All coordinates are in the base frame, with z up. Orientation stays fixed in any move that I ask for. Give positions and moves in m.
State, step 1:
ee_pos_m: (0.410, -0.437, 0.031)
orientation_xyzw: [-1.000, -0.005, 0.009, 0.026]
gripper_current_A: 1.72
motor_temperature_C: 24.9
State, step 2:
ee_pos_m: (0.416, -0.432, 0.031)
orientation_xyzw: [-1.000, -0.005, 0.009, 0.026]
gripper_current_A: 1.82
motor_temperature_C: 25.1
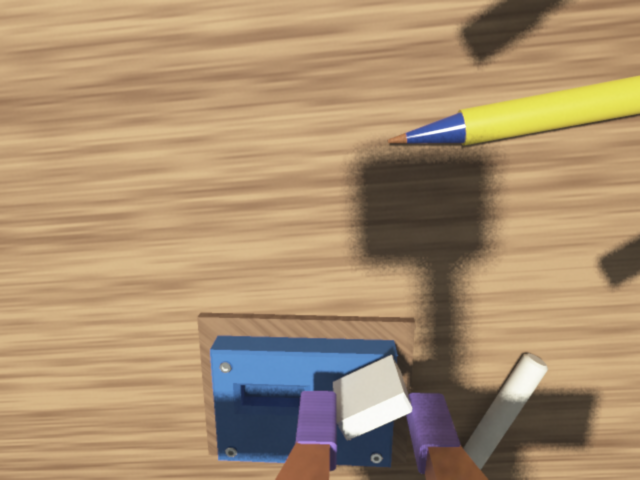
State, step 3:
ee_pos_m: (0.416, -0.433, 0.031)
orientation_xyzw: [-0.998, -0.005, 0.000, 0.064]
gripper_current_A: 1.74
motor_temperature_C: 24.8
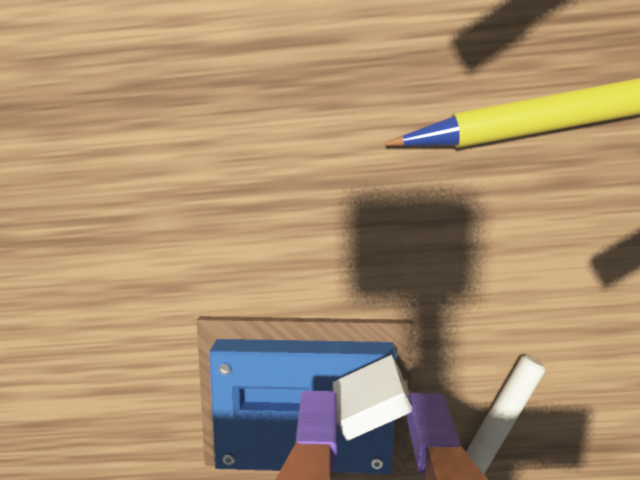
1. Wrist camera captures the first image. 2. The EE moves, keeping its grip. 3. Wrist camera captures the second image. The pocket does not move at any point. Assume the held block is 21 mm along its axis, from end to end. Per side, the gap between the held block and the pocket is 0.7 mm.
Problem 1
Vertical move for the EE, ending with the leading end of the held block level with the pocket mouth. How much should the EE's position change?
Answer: (0.000, 0.000, -0.003)
